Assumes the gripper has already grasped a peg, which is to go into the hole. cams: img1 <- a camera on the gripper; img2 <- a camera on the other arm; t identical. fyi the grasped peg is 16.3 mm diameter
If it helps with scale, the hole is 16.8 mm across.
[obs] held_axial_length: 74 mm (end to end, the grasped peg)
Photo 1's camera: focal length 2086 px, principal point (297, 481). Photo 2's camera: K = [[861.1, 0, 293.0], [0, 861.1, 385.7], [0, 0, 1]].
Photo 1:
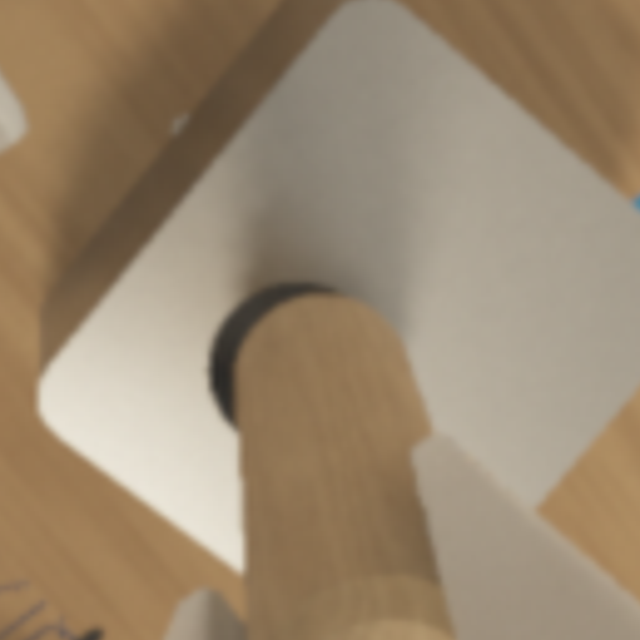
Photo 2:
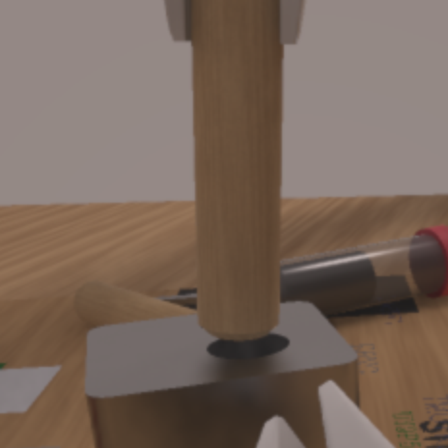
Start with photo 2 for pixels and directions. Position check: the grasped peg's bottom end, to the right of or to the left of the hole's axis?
left
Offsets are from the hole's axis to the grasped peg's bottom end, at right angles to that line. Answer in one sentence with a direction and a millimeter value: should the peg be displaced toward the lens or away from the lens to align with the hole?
It should be displaced 1.5 mm toward the lens.
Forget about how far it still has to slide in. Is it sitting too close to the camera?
No
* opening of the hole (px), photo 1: (295, 369)
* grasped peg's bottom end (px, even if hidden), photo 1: (322, 374)
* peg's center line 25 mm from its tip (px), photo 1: (338, 458)
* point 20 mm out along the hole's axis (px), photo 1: (322, 420)
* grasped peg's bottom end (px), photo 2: (238, 330)
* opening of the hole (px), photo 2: (248, 345)
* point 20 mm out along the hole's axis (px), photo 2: (238, 246)
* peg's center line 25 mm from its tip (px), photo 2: (238, 205)
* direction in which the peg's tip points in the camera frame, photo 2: [-0.02, 0.93, 0.37]
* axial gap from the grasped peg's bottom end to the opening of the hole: 2.8 mm
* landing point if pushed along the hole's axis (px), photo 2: (239, 343)
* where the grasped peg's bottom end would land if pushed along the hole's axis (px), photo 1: (318, 367)
